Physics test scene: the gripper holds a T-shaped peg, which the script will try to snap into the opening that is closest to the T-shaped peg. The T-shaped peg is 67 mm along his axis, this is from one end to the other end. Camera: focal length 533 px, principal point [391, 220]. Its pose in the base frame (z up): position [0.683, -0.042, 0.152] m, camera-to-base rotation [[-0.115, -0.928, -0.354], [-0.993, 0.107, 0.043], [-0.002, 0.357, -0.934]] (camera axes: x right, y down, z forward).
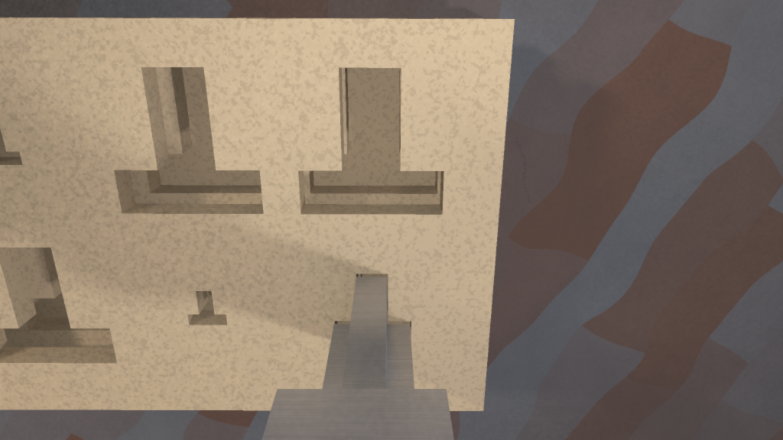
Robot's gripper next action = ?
It's lined up and straight, so slide it straight in.

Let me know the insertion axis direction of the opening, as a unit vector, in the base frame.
[0.00, 0.00, -1.00]

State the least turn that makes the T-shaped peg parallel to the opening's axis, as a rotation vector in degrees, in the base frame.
[0, 0, 0]

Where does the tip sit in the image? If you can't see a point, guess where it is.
[372, 309]

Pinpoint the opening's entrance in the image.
[372, 308]

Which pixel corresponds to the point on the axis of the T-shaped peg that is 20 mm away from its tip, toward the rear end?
[369, 356]

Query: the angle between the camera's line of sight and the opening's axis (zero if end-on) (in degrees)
30

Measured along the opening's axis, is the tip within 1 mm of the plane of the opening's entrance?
Yes

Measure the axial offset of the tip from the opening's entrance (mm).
0.2

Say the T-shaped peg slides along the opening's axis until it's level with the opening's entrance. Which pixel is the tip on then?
[372, 308]
